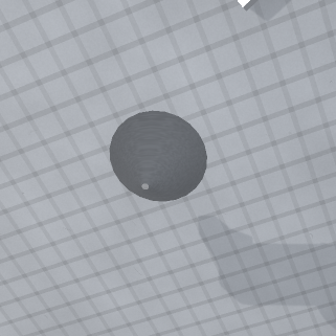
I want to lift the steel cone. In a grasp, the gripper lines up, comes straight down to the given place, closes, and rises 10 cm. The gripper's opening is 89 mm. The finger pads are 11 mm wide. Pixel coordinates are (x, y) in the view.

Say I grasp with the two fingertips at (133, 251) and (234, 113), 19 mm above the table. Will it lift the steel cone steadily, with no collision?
No
